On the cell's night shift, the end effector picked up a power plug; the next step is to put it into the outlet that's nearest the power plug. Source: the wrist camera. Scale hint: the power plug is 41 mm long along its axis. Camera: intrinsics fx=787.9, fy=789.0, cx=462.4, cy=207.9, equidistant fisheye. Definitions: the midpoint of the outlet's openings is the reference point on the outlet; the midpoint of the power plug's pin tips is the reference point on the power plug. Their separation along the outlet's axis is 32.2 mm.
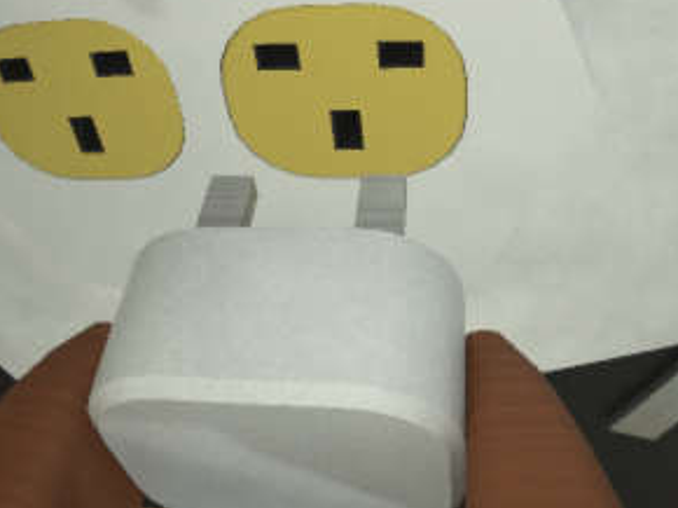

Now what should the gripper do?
It's lined up and straight, so guide it straight in.
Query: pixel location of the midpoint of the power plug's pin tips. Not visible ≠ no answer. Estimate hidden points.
(317, 228)
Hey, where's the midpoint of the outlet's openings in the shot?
(343, 98)
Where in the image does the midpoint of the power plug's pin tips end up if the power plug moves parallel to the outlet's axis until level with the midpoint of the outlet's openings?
(342, 99)
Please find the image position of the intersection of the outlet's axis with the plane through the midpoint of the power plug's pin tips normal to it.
(318, 228)
